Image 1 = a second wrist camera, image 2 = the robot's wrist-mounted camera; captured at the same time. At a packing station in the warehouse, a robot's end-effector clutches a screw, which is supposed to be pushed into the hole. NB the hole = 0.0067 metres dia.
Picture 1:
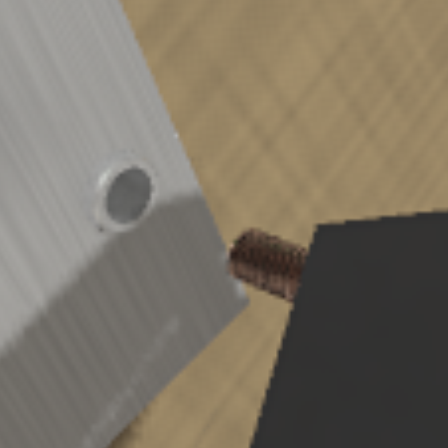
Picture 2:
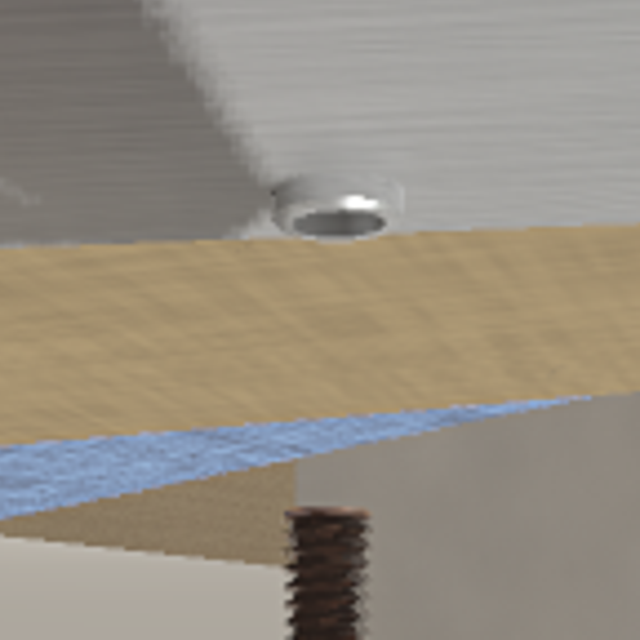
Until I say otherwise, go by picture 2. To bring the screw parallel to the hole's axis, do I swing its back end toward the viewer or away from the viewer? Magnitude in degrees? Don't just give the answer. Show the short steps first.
If it were straight, the screw would be seen about 82° from end-on
It's seen about 85° from end-on
Its back end leans 85 - 82 = 3° away from the viewer, so its tip points toward the viewer
Answer: Toward, 3°
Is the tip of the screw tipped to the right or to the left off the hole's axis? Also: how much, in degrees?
Right, 2°
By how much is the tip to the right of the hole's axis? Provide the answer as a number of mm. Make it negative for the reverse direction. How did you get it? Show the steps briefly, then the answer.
Tip at x=327, y=511, hole at x=338, y=224
Gap along the axis ≈ 18.1 mm
Pushed straight in, it lands at x=325, y=224
Its miss has a component of 12.8 px to the left
Scale that way ≈ 14.01 px/mm
Offset = 12.8 / 14.01 = 0.9 mm
Answer: -0.9
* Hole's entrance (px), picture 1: x=129, y=195
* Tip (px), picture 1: x=244, y=253
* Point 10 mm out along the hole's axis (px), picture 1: x=190, y=223
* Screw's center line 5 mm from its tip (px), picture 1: x=280, y=268
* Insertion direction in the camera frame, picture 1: [-0.80, -0.32, 0.51]
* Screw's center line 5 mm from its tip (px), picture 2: x=325, y=601
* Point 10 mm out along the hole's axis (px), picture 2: x=340, y=376
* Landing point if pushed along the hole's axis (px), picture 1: x=131, y=202
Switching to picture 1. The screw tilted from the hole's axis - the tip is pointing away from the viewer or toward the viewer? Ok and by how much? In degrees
Toward, 3°
